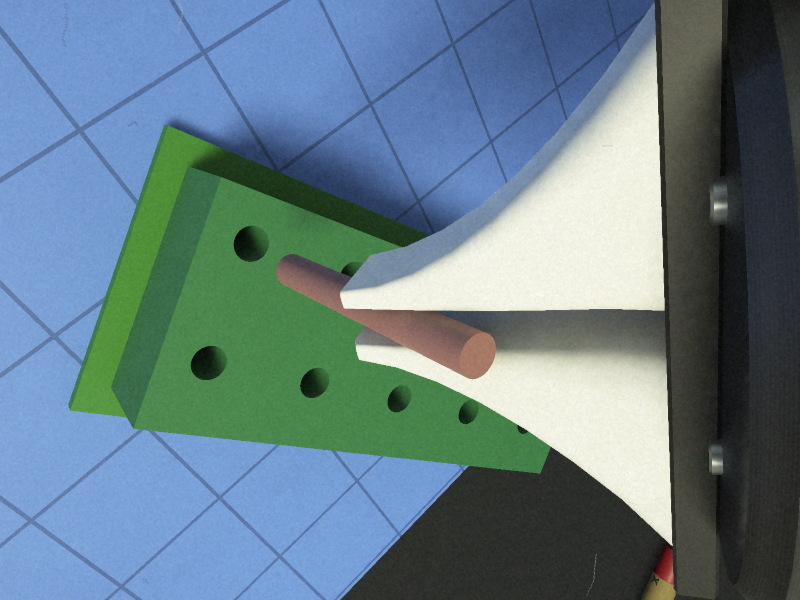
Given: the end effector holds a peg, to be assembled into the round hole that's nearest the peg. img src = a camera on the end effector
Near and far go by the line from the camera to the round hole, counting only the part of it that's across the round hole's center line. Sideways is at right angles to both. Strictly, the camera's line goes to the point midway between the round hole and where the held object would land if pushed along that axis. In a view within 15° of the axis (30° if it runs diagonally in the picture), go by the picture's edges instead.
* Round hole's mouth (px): (251, 243)
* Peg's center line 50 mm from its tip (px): (469, 352)
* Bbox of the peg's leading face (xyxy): [276, 254, 305, 285]
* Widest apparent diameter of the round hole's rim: 37 px
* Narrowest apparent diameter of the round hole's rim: 34 px
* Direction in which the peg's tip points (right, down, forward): [-0.60, -0.25, 0.76]
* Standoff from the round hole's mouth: 20.0 mm
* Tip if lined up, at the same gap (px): (291, 264)
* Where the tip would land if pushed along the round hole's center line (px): (251, 248)
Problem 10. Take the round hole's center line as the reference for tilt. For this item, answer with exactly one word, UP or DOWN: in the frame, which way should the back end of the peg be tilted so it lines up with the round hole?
DOWN
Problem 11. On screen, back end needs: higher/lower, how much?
Lower, 2°
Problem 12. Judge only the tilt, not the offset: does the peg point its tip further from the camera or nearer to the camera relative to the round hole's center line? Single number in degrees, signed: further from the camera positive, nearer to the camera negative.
-1
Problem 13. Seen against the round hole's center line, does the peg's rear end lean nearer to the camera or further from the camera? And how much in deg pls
Further, 1 degree
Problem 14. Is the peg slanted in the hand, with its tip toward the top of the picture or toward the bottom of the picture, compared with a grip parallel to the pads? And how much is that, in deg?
0 degrees
